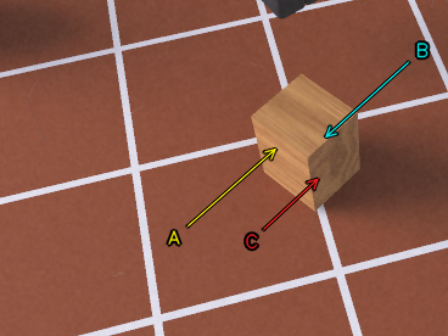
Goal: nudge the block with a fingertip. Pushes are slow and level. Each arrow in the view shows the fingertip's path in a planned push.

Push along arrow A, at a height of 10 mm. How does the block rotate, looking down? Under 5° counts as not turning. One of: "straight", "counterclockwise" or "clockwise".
clockwise
